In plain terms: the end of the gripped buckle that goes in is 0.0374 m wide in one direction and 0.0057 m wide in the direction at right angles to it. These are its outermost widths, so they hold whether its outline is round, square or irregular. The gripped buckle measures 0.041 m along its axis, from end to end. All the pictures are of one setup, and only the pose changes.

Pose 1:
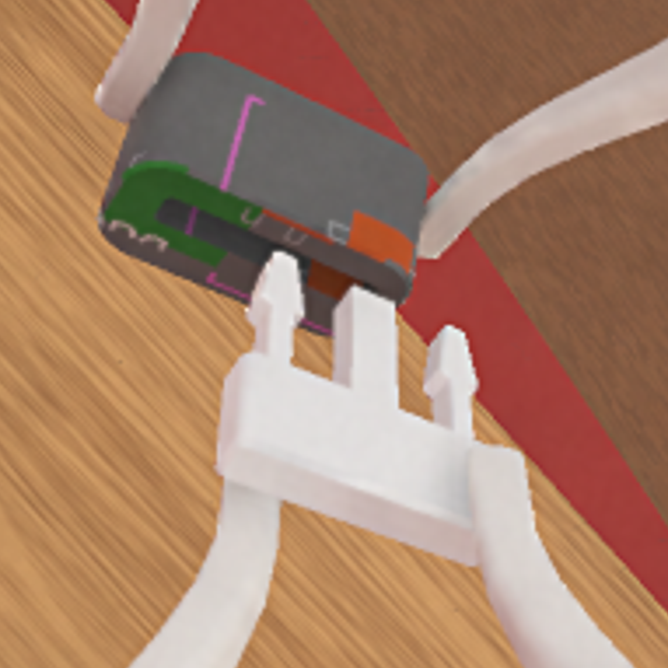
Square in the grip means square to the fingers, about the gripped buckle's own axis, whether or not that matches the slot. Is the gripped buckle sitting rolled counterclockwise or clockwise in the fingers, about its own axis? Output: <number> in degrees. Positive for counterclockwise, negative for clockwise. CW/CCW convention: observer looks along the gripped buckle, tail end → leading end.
-31
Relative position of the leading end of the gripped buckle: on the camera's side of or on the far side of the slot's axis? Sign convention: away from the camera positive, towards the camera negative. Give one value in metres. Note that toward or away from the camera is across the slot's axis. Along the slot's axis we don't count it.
-0.0055
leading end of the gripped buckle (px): [364, 304]
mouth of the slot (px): [268, 254]
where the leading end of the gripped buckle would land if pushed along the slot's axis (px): [373, 254]

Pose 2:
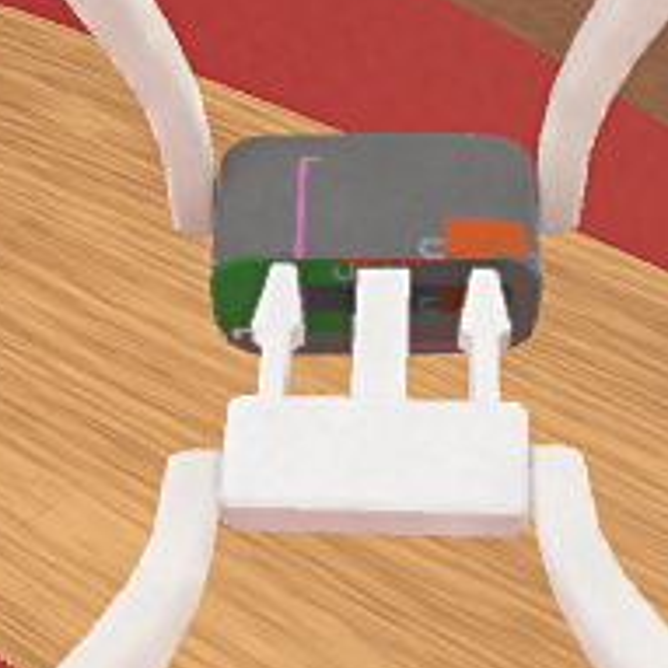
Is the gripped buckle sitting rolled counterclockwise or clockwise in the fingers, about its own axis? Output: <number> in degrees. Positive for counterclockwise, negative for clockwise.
0
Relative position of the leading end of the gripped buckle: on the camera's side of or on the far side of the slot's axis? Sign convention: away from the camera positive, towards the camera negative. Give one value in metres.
-0.0065
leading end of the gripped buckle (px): [383, 278]
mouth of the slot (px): [386, 298]
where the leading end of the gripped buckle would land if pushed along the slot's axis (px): [383, 272]

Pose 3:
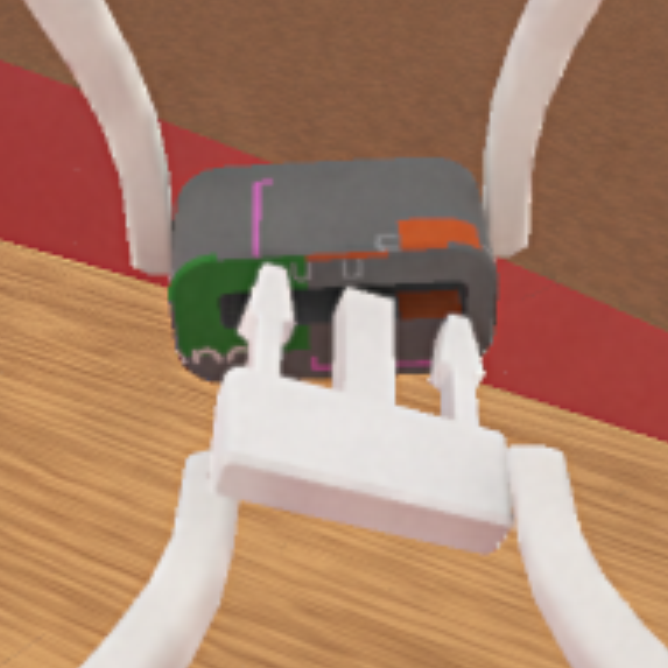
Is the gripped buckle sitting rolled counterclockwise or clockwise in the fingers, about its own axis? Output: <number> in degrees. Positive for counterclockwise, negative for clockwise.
-21
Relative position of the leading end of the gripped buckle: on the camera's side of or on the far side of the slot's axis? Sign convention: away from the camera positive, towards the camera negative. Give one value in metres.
-0.0016
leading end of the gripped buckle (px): [363, 304]
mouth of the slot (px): [343, 304]
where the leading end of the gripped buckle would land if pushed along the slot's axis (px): [362, 295]

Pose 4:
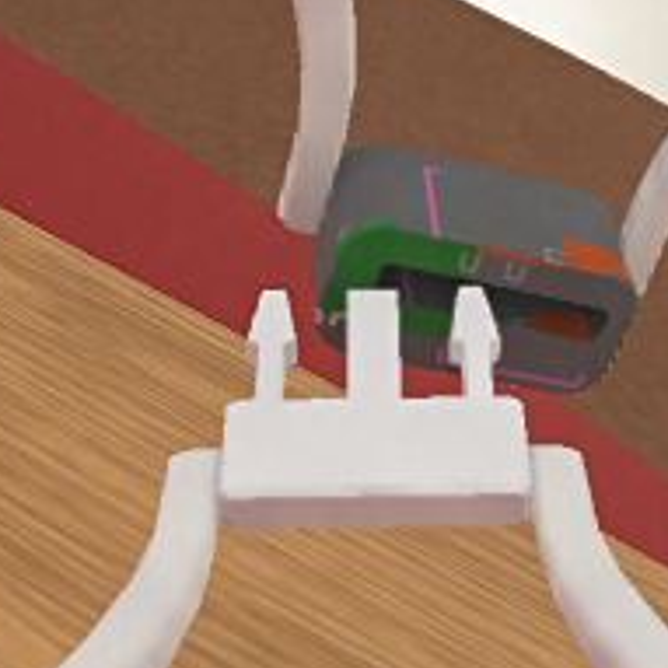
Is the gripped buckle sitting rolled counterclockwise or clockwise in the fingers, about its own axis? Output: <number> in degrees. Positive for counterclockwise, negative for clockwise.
0
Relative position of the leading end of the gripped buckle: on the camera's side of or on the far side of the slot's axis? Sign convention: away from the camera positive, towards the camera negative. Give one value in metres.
-0.0079
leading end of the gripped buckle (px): [372, 301]
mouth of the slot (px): [493, 304]
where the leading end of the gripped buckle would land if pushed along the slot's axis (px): [370, 280]

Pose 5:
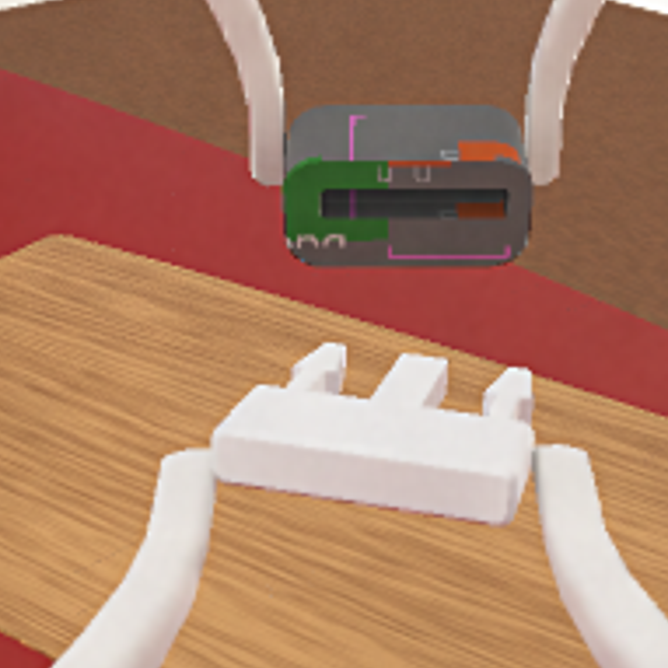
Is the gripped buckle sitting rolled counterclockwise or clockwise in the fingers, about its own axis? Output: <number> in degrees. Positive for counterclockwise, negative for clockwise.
-4
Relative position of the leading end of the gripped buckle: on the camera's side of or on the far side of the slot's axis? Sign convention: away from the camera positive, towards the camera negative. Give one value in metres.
-0.0072
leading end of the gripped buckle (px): [425, 372]
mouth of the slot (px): [415, 203]
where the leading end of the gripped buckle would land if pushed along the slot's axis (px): [412, 172]

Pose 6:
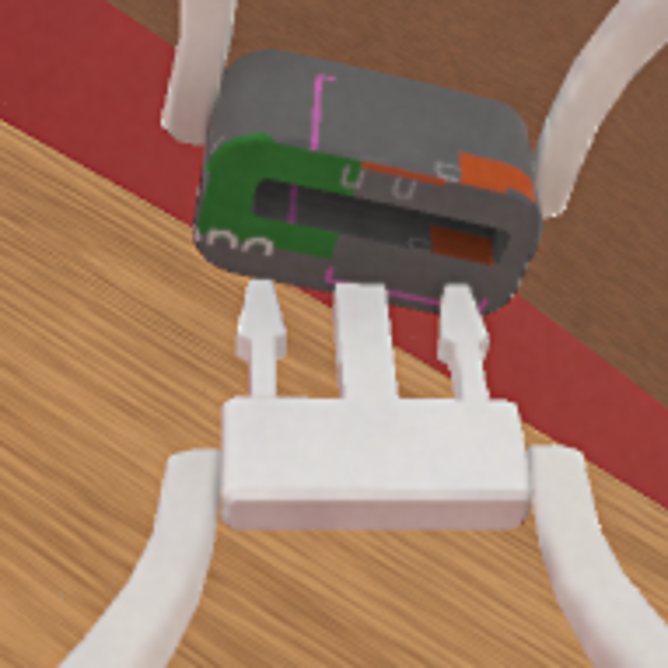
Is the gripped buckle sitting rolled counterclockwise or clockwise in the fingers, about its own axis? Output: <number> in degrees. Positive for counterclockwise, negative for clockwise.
-7
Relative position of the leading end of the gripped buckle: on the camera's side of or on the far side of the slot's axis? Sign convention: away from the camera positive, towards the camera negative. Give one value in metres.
0.0113
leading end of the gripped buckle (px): [358, 295]
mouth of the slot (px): [381, 222]
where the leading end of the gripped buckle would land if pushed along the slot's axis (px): [358, 280]

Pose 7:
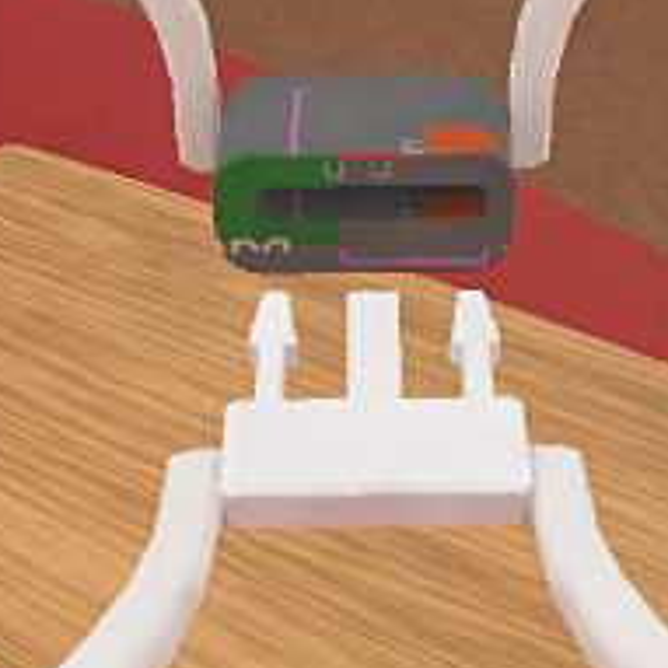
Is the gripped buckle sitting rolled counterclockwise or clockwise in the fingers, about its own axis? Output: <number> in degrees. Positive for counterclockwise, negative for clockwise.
0
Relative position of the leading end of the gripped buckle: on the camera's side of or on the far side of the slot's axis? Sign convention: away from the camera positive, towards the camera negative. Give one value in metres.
0.0000
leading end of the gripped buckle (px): [373, 304]
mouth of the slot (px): [372, 202]
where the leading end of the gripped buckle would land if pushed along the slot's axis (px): [372, 202]

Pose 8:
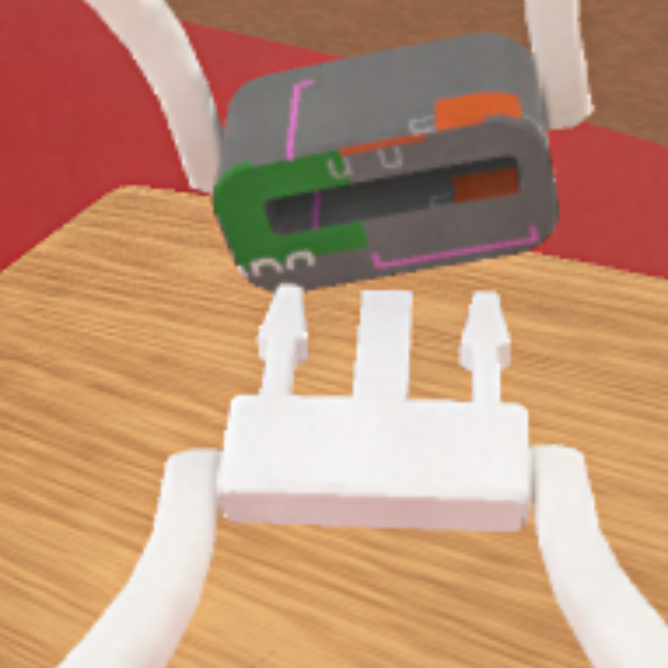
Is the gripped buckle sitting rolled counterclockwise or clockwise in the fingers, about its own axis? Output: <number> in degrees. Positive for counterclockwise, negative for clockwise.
0
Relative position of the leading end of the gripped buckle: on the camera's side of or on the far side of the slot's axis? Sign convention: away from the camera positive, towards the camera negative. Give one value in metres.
0.0150
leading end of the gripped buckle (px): [387, 302]
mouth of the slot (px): [391, 195]
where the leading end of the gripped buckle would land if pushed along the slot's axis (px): [387, 272]
